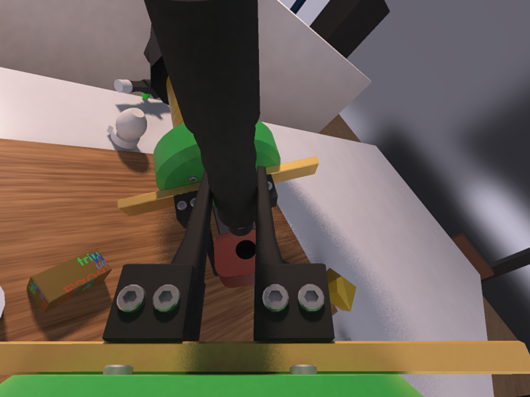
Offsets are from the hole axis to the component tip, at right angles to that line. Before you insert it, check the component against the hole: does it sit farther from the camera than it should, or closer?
Closer
